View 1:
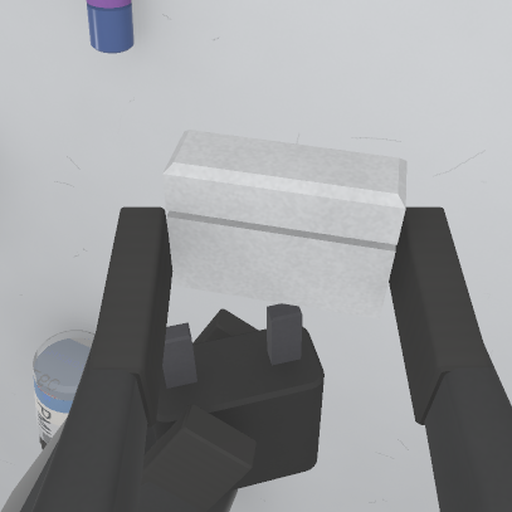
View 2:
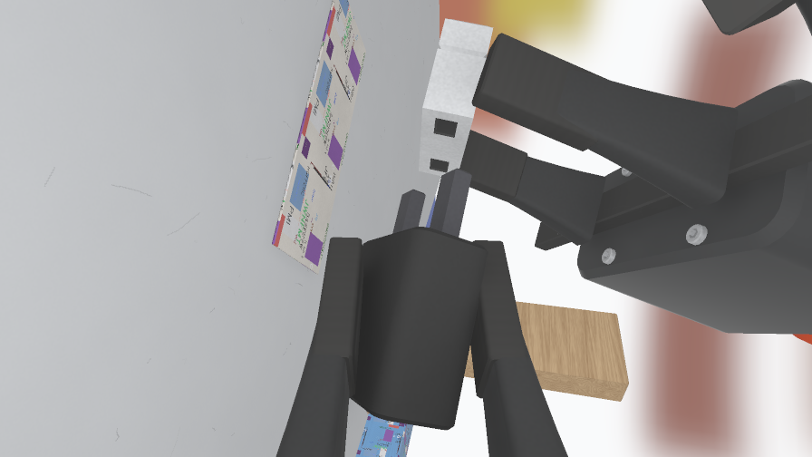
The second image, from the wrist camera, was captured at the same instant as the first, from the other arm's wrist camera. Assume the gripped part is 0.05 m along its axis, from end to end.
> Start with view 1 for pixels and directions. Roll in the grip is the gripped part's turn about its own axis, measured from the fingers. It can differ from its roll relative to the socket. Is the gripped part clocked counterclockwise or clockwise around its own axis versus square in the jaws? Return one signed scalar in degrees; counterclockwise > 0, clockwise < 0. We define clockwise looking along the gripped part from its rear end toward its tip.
-22
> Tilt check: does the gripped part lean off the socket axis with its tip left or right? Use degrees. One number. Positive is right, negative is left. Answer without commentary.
-3
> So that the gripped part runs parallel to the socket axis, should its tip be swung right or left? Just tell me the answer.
Right
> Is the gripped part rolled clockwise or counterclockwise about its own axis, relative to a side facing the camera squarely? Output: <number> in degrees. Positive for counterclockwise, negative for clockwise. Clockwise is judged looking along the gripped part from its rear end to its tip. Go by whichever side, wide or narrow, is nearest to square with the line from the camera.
-9
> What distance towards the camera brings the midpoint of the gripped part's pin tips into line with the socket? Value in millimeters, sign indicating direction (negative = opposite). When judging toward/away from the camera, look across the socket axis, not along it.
1
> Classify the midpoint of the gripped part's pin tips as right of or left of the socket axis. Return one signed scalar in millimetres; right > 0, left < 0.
-9
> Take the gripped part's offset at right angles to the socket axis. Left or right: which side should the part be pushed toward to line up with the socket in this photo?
right
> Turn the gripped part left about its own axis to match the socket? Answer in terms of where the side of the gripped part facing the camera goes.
Yes
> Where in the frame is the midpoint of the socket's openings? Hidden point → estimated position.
[279, 277]
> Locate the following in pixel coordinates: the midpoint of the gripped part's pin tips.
[229, 320]
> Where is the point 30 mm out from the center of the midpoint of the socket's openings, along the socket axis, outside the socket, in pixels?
[272, 375]
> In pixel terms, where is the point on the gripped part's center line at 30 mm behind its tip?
[236, 407]
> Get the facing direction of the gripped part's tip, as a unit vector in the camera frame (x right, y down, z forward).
[-0.01, -0.77, -0.64]
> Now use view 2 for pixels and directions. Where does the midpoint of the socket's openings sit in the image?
[441, 148]
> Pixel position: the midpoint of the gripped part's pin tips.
[433, 184]
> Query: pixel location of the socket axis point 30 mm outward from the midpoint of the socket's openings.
[416, 256]
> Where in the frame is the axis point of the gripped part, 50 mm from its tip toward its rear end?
[383, 400]
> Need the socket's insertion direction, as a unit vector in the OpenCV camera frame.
[0.23, -0.94, 0.25]
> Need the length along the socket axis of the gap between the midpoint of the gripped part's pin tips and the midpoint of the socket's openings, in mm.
14 mm
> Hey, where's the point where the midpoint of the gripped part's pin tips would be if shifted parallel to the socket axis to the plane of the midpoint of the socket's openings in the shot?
[445, 132]
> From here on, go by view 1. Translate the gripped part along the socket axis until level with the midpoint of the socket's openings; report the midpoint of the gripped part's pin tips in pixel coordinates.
[229, 270]
